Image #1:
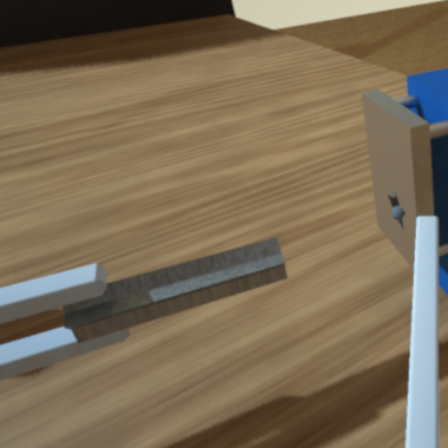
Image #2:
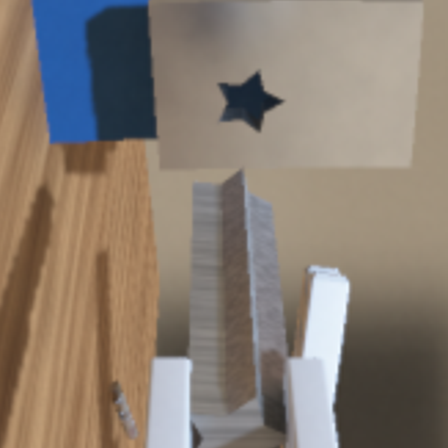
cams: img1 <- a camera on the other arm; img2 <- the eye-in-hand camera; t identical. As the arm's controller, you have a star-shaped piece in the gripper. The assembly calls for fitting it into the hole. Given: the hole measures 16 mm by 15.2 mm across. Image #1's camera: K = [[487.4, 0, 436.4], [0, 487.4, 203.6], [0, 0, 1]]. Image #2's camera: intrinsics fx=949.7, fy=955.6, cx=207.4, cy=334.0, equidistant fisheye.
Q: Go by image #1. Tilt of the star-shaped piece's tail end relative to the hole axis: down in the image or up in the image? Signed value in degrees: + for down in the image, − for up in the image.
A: -1

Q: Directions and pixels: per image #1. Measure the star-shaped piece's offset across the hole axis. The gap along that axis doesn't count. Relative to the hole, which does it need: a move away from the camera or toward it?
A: toward

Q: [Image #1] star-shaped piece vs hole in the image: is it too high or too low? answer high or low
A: low

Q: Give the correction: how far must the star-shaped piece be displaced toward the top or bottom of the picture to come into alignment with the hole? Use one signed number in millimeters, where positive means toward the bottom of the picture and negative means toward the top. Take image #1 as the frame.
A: -3.4 mm

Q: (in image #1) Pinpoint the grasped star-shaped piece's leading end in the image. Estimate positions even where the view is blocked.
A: [281, 255]

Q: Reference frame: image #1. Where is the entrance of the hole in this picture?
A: [396, 209]

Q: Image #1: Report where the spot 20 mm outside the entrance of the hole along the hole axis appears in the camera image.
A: [345, 225]

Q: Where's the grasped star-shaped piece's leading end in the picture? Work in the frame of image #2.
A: [228, 203]

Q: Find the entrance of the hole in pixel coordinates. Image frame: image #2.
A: [247, 102]

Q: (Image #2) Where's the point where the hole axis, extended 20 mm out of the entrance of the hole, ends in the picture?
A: [249, 144]

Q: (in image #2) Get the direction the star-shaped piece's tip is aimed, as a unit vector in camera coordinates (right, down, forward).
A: [0.00, -0.62, 0.78]

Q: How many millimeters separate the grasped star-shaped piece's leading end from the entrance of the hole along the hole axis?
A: 43.5 mm

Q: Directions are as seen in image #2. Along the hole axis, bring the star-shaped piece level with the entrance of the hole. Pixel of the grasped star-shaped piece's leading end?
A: [229, 101]

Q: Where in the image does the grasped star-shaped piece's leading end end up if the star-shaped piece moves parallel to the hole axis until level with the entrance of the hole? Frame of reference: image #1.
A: [397, 218]

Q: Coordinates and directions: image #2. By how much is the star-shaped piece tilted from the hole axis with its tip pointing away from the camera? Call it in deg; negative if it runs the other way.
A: 1

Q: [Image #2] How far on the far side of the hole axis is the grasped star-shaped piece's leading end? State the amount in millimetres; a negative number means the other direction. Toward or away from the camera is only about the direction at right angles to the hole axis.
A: -0.2
